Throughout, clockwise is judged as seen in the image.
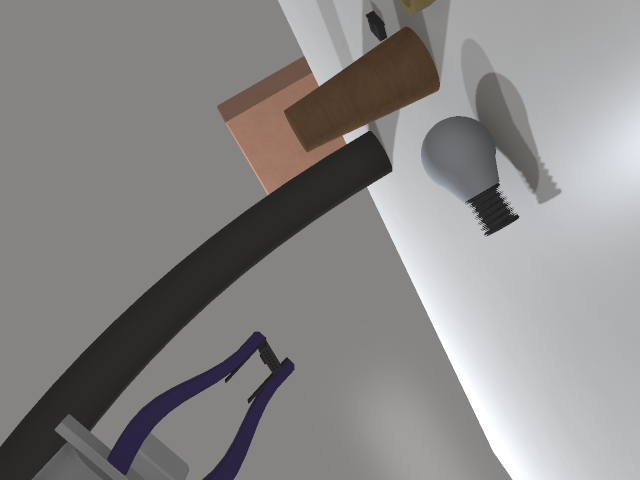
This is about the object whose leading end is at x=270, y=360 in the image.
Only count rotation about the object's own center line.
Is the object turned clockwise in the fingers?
Yes
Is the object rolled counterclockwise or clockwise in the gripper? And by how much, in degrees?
Clockwise, 16°
